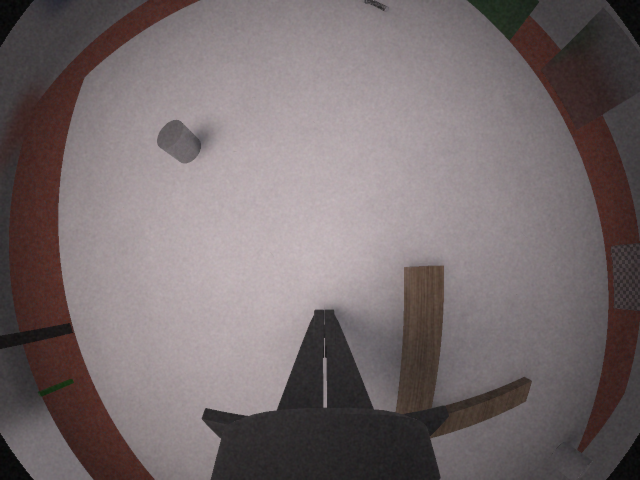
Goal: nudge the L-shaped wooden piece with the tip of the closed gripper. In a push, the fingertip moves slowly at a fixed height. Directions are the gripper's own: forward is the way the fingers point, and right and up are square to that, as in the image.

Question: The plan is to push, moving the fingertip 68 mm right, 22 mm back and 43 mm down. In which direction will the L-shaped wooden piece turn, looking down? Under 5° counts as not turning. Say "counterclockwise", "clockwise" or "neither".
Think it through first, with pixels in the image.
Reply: The push goes from [324, 315] to [423, 375].
In the image, it goes mostly right.
The center of mass is at [452, 389].
The push's line passes through the center of mass.
Pushing right, through the center of mass, slides it with almost no turn.
Answer: neither

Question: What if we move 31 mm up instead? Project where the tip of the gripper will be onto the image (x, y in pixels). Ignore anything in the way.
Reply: [323, 272]
